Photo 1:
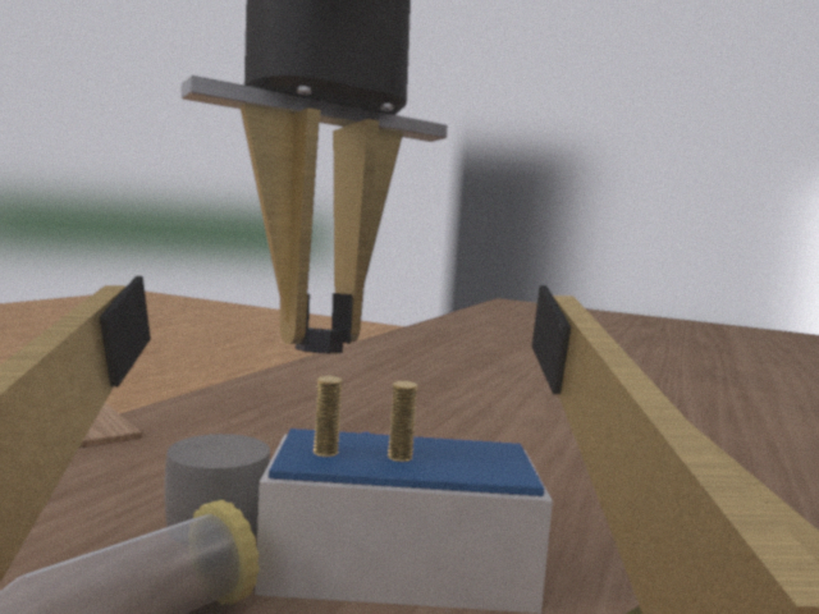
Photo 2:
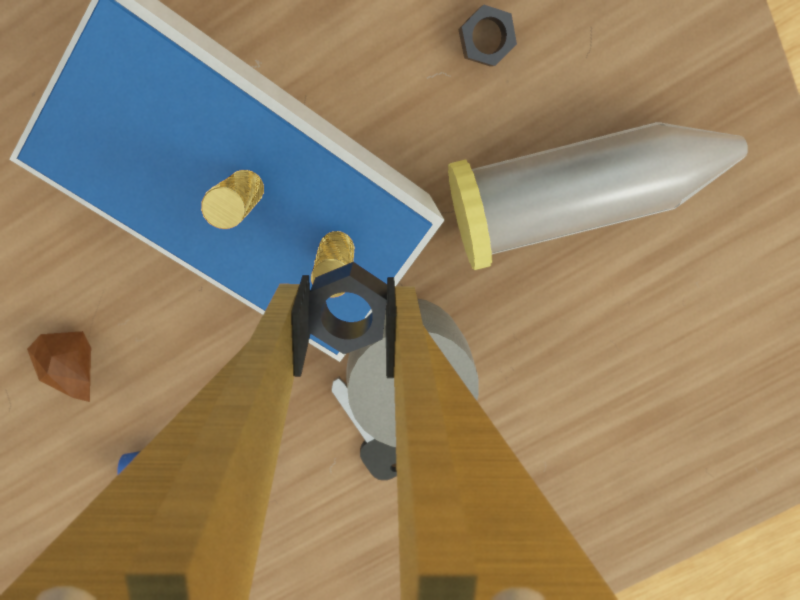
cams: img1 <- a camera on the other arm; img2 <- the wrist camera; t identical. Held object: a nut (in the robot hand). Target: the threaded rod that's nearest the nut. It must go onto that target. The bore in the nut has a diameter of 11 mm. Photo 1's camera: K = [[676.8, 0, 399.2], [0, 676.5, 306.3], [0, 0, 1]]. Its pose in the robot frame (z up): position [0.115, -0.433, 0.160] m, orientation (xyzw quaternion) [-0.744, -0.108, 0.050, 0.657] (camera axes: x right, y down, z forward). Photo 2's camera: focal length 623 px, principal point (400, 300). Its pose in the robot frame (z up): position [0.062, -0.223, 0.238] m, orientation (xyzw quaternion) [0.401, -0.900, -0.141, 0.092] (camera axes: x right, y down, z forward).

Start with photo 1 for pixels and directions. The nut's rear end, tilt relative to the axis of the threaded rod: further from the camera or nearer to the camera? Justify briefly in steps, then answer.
If it were straight, the nut would be seen about 78° from end-on
It's seen about 85° from end-on
Its rear end leans 85 - 78 = 7° further from the camera, so its leading end points nearer to the camera
Answer: Further
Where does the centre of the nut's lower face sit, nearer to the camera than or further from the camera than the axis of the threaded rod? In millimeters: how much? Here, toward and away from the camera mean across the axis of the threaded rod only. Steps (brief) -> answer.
Photo 1: leading end at (318, 351), threaded rod at (329, 379)
Photo 2: leading end at (350, 299), threaded rod at (331, 278)
Let g be the gap along the axis, d the offset away from photo 1's camera, and s the offset to the right in photo 1
s ≈ -4.8 mm
In photo 1 it looks 10.4 mm out along the axis: 0.97 g + 0.24 d = 10.4
In photo 2 it looks 3.9 mm out along the axis: 0.3 g + 0.9 d - 0.3 s = 3.9
Solving: g = 10.9 mm, d = -0.9 mm
Answer: Nearer, 0.9 mm
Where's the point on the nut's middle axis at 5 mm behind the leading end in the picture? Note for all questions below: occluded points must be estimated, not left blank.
(319, 338)
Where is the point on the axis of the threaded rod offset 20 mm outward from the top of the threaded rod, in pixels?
(332, 328)
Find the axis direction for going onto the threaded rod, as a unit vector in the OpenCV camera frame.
[-0.07, 0.99, 0.13]
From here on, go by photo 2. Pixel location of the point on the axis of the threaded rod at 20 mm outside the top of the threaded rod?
(326, 307)
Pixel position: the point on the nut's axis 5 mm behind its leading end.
(348, 309)
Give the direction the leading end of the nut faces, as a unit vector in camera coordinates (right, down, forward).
[0.03, -0.41, 0.91]
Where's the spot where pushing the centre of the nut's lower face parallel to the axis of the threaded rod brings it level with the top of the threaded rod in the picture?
(351, 284)
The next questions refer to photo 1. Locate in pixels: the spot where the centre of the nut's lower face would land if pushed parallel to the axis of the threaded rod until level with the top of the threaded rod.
(317, 379)
